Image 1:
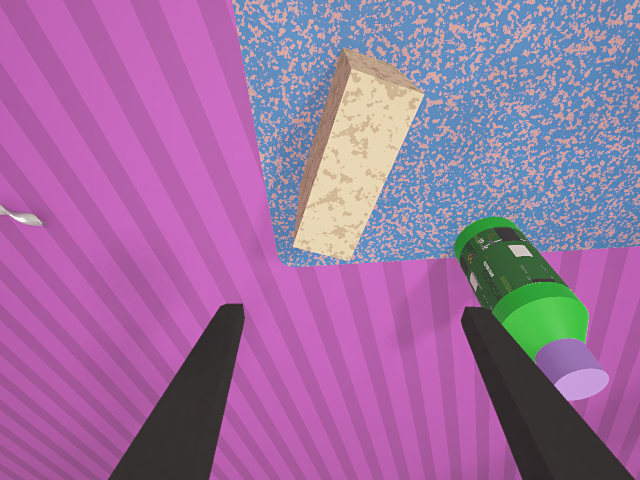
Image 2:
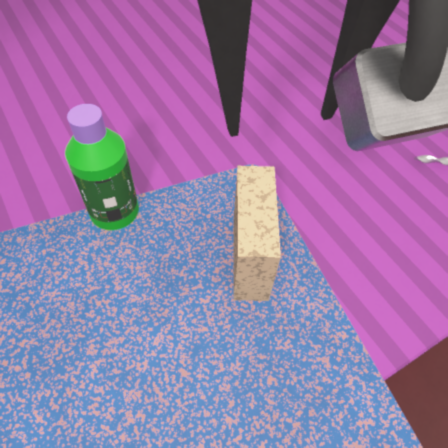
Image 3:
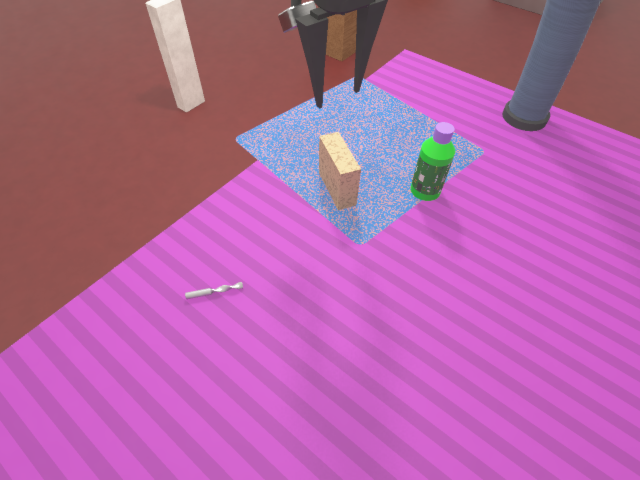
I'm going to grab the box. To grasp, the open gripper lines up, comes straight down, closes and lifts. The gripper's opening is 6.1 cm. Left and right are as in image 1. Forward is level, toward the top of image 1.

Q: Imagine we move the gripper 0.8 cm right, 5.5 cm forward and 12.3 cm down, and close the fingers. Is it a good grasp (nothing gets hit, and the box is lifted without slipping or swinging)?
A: No

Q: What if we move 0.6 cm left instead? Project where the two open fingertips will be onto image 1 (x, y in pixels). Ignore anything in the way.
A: (224, 310) and (443, 313)

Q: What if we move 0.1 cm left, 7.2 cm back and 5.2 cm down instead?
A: (277, 339) and (397, 341)

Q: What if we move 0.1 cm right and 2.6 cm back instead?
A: (257, 369) and (448, 372)

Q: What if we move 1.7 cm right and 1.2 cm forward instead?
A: (303, 276) and (537, 280)

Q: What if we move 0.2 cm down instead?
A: (245, 305) and (460, 308)

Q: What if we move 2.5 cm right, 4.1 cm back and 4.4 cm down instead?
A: (328, 305) and (465, 307)

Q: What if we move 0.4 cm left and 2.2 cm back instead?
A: (238, 361) and (433, 364)

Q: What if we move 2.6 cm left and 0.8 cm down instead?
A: (160, 289) and (365, 292)
